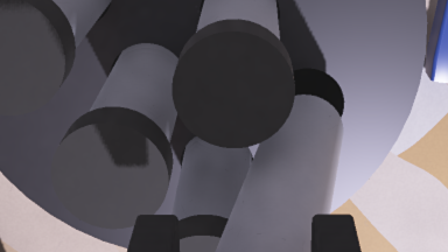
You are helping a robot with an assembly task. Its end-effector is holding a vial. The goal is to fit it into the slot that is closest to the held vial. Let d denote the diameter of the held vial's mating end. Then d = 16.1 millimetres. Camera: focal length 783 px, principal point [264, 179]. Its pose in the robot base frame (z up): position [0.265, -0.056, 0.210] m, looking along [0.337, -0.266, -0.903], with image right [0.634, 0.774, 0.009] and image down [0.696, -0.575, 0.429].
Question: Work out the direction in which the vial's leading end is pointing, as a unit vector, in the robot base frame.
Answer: [0.10, 0.13, -0.99]

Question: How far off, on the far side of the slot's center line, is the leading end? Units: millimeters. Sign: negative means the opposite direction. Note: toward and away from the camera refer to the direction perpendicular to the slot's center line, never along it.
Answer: 1.0

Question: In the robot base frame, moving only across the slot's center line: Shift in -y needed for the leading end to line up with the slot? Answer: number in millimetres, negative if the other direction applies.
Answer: -1.3

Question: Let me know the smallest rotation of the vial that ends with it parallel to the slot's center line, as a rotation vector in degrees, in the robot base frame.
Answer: [-8, 6, 0]

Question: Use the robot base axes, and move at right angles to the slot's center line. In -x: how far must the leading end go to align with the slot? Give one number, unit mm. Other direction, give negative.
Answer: 0.4

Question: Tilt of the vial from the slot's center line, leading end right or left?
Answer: Right
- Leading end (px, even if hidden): [306, 128]
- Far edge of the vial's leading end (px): [310, 159]
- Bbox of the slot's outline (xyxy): [268, 68, 344, 139]
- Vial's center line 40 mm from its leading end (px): [280, 217]
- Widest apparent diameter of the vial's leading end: 68 px
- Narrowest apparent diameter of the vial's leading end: 62 px
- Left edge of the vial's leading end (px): [273, 132]
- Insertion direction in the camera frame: [-0.01, -0.43, 0.90]
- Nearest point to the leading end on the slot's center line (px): [309, 123]
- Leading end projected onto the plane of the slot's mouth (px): [303, 109]
